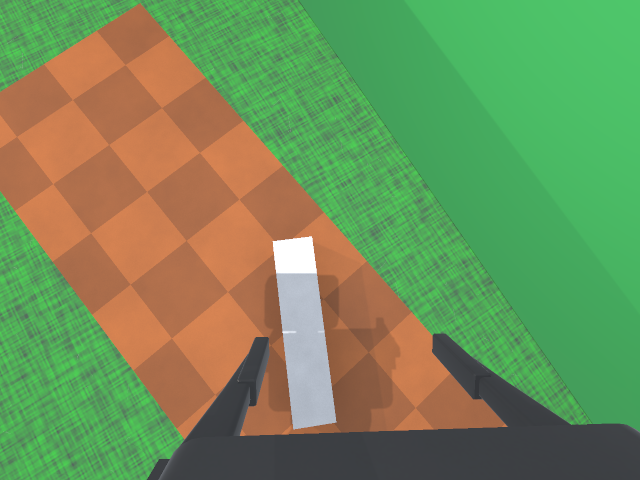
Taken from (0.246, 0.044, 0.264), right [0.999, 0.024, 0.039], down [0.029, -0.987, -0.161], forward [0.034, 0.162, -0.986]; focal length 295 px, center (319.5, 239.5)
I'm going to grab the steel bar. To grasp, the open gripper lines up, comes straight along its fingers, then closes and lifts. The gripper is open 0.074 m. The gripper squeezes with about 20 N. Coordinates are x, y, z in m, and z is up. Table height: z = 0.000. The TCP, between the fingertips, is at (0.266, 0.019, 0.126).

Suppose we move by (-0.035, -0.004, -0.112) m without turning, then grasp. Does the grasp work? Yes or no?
Yes

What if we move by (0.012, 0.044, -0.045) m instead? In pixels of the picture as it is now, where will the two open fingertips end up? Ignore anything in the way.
(301, 259) and (418, 258)

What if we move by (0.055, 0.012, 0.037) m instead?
(421, 334) and (631, 330)
